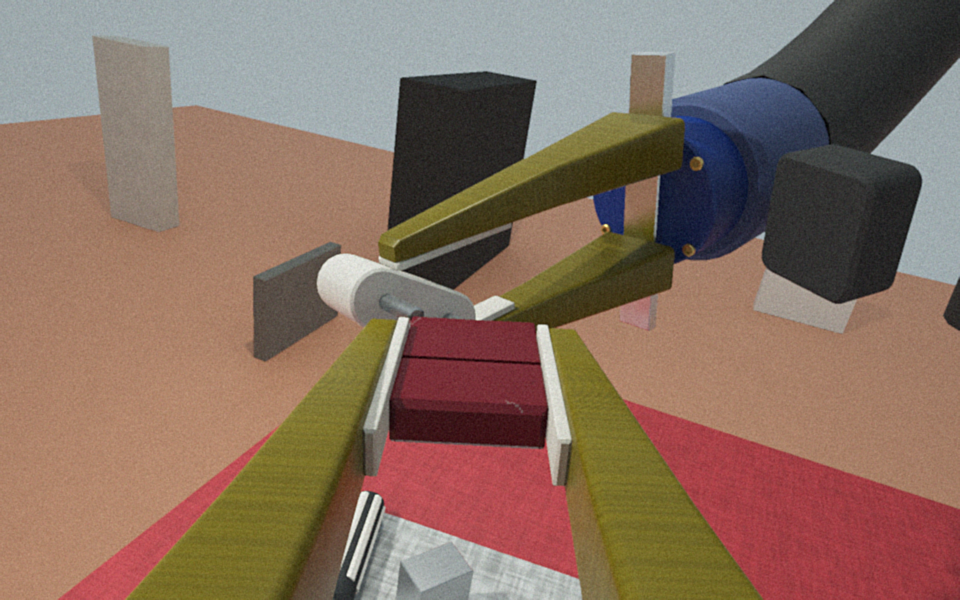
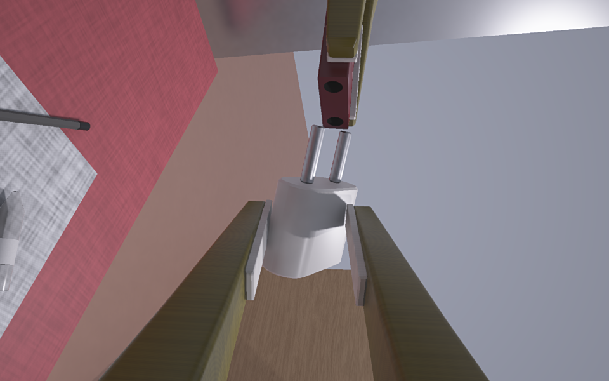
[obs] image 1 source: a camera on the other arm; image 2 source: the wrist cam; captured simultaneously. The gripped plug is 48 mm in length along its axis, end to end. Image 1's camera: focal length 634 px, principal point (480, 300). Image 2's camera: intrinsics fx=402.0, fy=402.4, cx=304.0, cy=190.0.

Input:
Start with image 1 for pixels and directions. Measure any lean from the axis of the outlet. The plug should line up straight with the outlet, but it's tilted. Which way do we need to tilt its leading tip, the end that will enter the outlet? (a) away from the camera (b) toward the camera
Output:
a
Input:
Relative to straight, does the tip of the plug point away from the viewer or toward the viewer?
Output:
toward
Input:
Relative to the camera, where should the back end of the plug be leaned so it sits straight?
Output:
Toward the camera
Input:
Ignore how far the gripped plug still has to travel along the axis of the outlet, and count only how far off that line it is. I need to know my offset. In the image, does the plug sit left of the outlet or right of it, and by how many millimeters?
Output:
Left of it, 5.4 mm
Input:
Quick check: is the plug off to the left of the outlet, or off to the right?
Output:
It's off to the left.
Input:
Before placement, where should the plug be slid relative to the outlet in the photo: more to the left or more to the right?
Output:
It should be slid more to the right.
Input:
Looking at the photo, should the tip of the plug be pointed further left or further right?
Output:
It should be pointed further left.
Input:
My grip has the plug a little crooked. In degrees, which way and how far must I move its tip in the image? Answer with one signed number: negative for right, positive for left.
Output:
30°
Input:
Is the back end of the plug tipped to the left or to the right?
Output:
left
